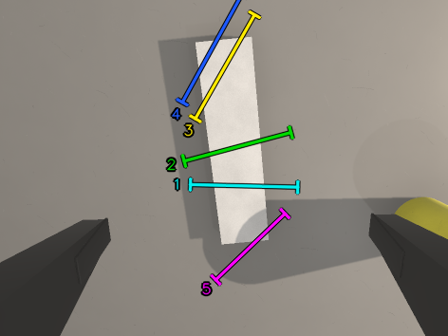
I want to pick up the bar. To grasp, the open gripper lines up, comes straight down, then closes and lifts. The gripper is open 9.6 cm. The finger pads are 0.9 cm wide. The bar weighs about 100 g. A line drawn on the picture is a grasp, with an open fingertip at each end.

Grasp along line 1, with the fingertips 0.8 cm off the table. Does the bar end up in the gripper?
Yes.
